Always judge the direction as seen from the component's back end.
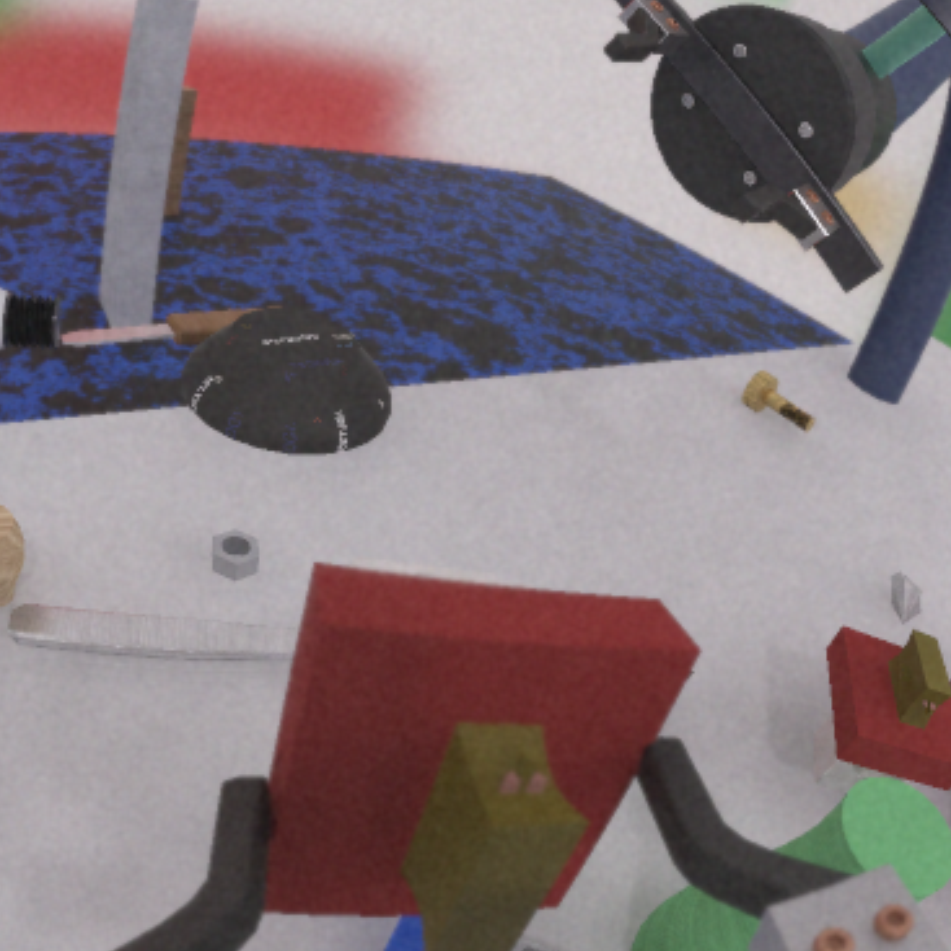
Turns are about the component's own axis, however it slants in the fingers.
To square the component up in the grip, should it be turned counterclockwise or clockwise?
Counterclockwise
